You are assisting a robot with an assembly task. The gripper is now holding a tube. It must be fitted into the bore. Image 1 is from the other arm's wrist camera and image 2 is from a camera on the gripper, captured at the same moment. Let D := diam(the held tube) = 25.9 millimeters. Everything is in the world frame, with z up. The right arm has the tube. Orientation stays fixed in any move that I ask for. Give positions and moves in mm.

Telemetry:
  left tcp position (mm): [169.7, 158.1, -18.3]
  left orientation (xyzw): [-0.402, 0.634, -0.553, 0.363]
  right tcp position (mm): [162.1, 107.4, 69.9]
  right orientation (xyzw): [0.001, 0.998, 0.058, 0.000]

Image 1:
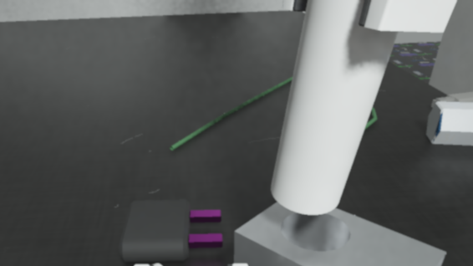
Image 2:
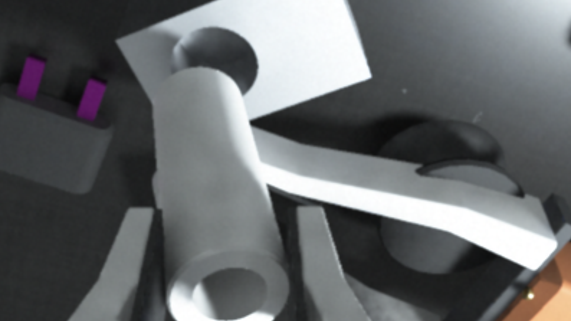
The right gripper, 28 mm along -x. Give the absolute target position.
[134.1, 107.4, 69.9]

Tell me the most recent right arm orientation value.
[0.001, 0.998, 0.058, 0.000]
